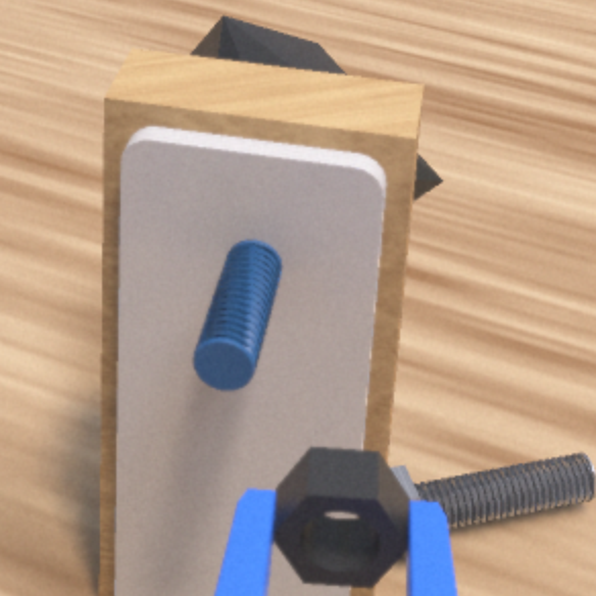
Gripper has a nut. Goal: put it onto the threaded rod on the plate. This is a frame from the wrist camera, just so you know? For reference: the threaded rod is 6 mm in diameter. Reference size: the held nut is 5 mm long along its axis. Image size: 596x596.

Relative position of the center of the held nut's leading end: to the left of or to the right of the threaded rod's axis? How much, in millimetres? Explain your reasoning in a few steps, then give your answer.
Leading end at [342, 490], threaded rod at [223, 366]
Gap along the axis ≈ 11.7 mm
Pushed straight on, it lands at [359, 390]
Its miss has a component of 138.0 px to the right
Scale that way ≈ 11.03 px/mm
Offset = 138.0 / 11.03 = 12.5 mm
Answer: Right, 12.5 mm
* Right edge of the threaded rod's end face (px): [254, 374]
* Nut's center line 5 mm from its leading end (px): [340, 541]
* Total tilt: 6 degrees
